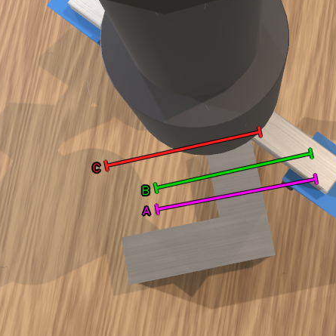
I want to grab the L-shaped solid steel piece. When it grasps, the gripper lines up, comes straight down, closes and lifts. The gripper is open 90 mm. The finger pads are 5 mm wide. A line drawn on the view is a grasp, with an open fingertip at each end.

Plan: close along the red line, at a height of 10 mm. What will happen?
A finger catches its edge, and pushes it aside.
